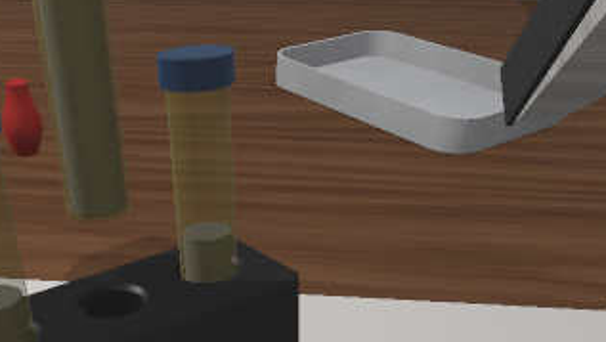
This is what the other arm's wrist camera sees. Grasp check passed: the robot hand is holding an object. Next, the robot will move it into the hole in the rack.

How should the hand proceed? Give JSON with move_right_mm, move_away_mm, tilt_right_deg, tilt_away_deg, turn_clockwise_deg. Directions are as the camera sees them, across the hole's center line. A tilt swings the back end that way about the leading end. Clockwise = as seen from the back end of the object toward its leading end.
{"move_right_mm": 0.0, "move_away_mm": 0.2, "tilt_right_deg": 0, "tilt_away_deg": 0, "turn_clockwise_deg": 0}
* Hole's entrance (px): (112, 300)
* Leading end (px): (100, 211)
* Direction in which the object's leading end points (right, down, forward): [0.08, 0.86, 0.50]
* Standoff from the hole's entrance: 25.9 mm
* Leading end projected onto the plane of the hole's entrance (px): (112, 300)
